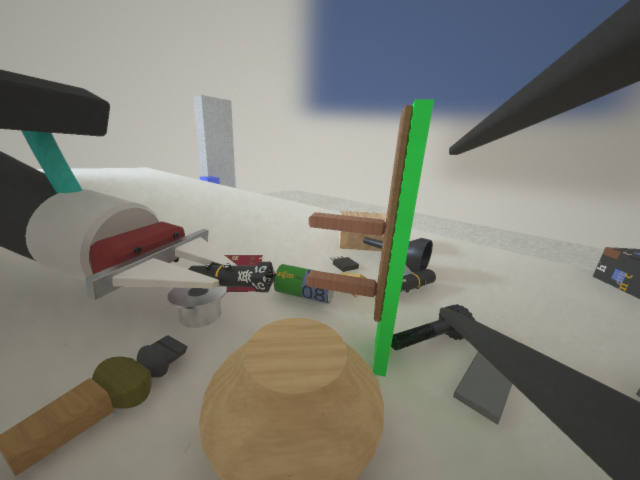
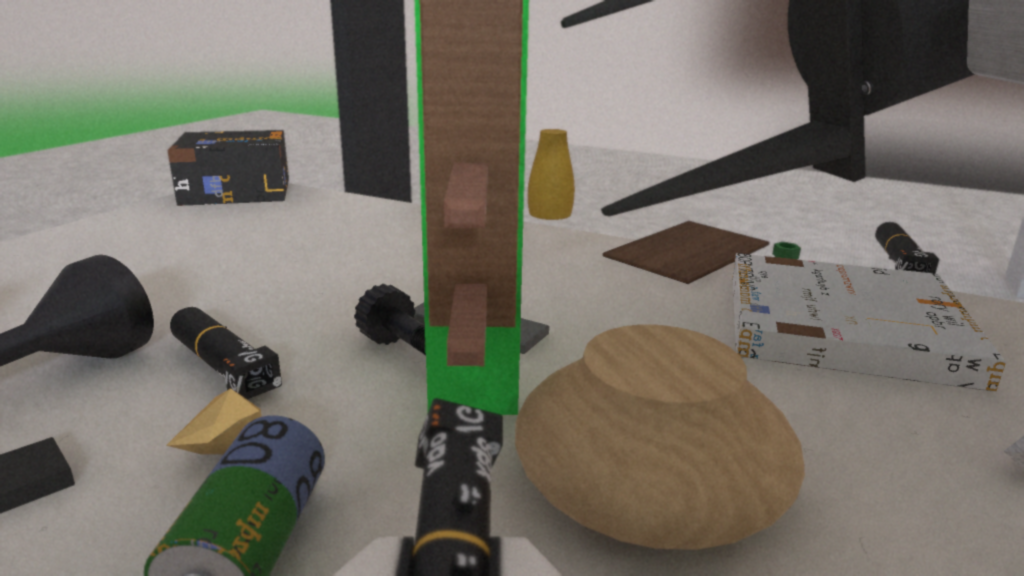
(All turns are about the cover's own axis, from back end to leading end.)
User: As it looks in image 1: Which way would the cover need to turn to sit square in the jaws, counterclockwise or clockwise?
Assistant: Clockwise
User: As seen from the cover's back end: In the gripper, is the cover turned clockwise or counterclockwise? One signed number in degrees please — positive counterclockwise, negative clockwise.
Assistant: -18
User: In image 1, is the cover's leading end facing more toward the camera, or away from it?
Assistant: Toward
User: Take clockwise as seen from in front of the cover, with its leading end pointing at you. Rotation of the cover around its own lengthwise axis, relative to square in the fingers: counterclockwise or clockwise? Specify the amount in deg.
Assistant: Counterclockwise, 18°
